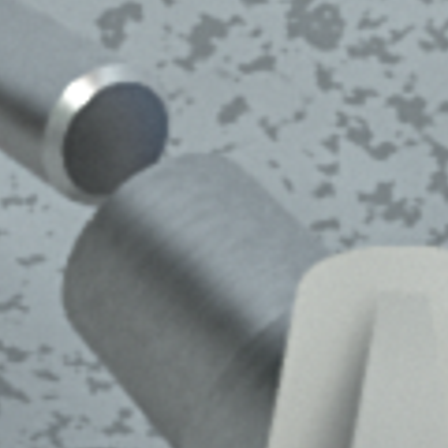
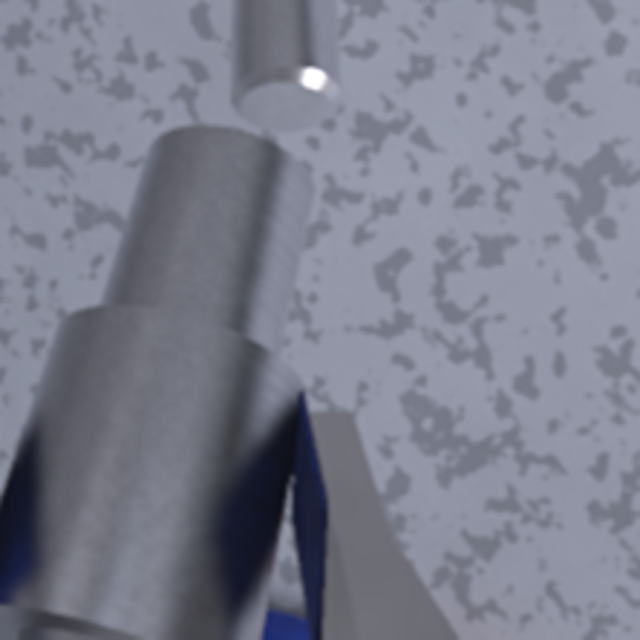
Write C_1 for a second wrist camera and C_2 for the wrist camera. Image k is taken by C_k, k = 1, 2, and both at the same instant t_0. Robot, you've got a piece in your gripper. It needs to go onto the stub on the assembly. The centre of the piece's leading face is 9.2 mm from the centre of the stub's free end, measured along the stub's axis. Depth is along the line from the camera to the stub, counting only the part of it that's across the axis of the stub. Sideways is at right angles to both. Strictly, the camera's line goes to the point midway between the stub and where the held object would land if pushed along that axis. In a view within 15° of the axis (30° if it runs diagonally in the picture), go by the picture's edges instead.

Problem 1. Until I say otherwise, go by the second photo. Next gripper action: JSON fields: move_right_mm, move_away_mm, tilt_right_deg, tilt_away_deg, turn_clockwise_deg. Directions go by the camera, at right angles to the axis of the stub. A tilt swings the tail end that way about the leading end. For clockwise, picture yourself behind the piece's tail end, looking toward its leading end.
{"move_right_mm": 5.9, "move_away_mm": 1.5, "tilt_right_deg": 12, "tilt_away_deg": 1, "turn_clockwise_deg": 0}
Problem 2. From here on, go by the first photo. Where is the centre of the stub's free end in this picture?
(116, 139)
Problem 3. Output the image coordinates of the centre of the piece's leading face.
(162, 249)
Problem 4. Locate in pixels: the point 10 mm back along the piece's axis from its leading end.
(230, 322)
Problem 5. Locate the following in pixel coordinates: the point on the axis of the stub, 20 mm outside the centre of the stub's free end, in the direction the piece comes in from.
(252, 225)
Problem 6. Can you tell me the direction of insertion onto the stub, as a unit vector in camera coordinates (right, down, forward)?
[-0.65, -0.20, 0.74]
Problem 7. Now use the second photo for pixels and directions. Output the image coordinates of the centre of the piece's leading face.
(230, 173)
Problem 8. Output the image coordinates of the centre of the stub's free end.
(285, 107)
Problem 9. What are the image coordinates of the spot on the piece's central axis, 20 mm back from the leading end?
(183, 352)
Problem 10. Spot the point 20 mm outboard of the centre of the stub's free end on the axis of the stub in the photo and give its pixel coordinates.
(288, 276)
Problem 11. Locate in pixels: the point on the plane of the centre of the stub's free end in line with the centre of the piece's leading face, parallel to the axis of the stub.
(232, 99)
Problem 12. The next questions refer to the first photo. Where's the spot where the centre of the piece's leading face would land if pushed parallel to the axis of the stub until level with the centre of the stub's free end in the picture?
(104, 209)
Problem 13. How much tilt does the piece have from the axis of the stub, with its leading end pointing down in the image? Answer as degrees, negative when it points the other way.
-9
